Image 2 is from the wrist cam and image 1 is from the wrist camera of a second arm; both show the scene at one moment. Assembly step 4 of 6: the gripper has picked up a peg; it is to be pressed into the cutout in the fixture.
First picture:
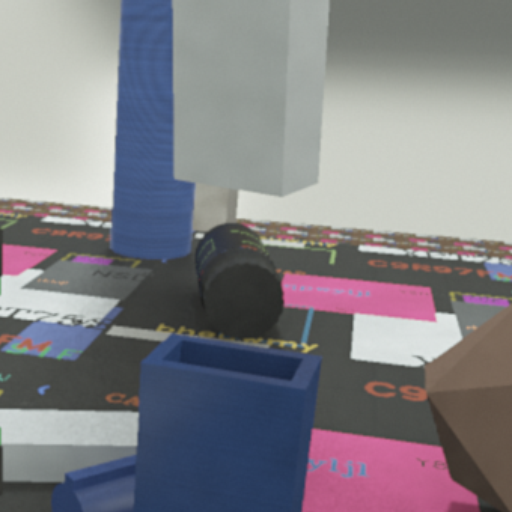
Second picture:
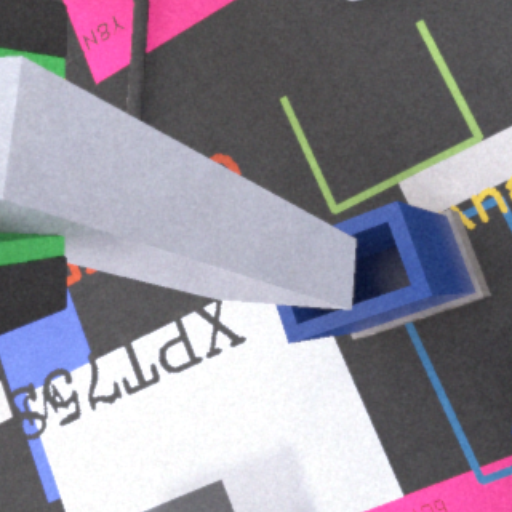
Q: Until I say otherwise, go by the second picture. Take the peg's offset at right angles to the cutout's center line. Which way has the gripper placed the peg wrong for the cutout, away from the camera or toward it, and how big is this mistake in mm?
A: Toward the camera, 0.9 mm.
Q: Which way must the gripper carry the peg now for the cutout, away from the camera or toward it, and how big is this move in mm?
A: Away from the camera, 0.9 mm.
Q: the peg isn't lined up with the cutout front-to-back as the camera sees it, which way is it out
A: forward, toward the camera
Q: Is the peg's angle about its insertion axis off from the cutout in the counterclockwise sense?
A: No.
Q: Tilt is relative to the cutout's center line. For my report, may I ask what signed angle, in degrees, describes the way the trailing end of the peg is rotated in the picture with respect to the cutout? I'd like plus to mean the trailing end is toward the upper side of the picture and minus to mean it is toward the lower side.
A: +6°
